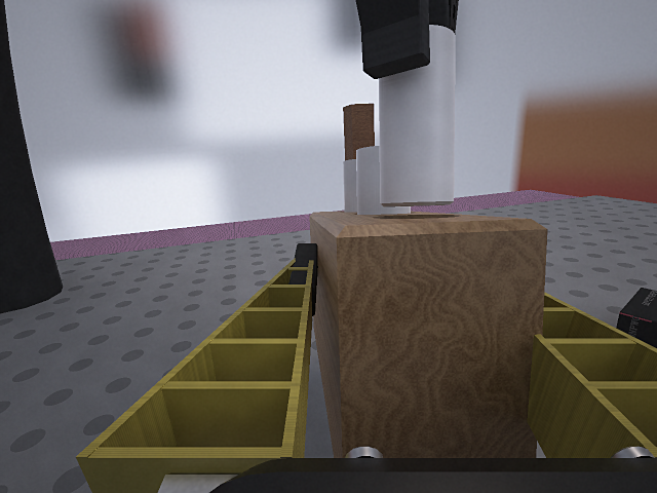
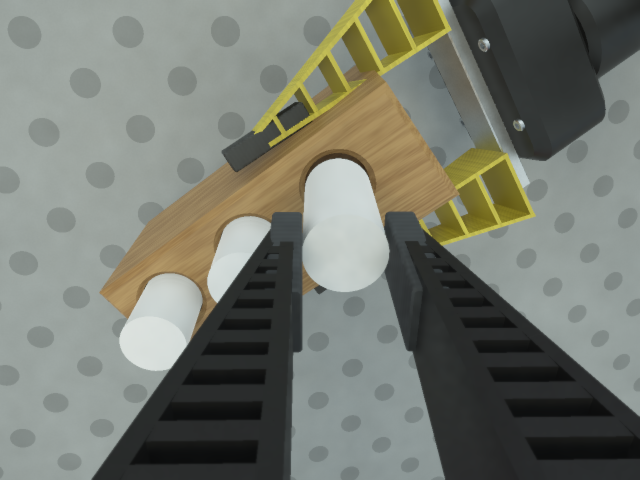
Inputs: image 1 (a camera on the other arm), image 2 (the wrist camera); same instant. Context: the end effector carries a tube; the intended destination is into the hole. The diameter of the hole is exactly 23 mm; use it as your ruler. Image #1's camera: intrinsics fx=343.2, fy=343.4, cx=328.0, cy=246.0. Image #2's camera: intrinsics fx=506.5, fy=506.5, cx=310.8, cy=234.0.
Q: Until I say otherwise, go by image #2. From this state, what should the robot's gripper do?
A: It's lined up and straight, so slide it straight in.
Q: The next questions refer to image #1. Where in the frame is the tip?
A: (416, 205)
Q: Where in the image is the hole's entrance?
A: (415, 216)
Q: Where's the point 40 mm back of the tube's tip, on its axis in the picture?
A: (415, 73)
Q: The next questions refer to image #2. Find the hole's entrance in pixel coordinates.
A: (337, 186)
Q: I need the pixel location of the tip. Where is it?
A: (337, 189)
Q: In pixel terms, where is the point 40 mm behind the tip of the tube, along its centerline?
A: (343, 240)
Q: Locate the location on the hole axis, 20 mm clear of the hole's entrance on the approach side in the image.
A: (341, 207)
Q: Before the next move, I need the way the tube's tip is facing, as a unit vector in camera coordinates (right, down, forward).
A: [0.01, -0.43, 0.90]
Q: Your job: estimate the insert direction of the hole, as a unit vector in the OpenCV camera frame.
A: [-0.02, -0.42, 0.91]
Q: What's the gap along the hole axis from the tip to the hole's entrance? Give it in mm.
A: 3 mm
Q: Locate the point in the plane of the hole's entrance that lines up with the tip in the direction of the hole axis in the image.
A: (337, 186)
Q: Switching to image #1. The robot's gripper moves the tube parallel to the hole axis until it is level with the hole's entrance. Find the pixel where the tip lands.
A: (416, 216)
